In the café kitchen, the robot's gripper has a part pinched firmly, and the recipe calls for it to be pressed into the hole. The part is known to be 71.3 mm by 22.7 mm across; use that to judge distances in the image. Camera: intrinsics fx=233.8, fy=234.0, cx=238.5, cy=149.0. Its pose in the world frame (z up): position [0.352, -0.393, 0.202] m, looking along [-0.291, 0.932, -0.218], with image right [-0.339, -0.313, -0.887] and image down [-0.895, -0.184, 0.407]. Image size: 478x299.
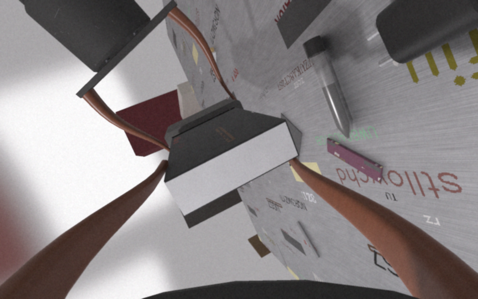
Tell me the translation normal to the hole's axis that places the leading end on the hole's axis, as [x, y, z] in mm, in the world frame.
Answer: [0.0, 0.0, 0.0]
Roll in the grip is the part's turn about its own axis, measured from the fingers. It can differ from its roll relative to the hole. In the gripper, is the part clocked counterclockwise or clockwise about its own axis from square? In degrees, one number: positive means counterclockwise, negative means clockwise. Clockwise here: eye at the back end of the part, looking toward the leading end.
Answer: 21.8
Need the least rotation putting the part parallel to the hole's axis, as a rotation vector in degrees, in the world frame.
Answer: [0, 0, 0]
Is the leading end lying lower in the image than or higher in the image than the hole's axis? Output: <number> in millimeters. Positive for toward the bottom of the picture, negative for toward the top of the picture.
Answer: 0.0
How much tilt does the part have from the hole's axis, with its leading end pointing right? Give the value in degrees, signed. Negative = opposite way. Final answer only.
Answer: 0.2
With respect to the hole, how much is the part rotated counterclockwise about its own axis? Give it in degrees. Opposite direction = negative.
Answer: 0.0
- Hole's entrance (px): x=208, y=131
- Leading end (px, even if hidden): x=209, y=132
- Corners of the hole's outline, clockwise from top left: x=171, y=137, x=234, y=106, x=243, y=126, x=182, y=157
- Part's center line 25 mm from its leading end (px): x=212, y=137
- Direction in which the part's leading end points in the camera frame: [-0.24, -0.22, 0.95]
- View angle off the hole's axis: 10.6 degrees
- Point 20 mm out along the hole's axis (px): x=211, y=134
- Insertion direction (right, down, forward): [-0.24, -0.22, 0.95]
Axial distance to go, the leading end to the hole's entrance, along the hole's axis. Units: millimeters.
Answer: Can't tell exactly from nearly end-on: roughly 0 to 20 mm. A look from the side would help.
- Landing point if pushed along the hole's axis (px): x=208, y=131
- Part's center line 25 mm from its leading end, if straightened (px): x=212, y=136
